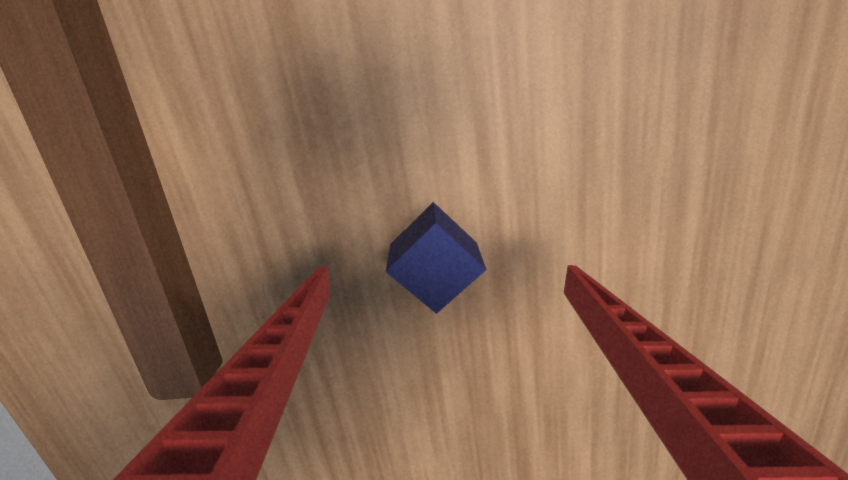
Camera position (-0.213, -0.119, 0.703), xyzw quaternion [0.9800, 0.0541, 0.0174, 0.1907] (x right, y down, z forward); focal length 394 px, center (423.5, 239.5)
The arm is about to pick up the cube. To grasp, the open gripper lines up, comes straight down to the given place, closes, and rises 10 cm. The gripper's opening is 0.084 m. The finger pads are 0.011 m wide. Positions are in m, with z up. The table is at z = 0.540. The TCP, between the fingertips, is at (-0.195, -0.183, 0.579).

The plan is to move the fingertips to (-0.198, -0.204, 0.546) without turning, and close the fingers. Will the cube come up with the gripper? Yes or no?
No
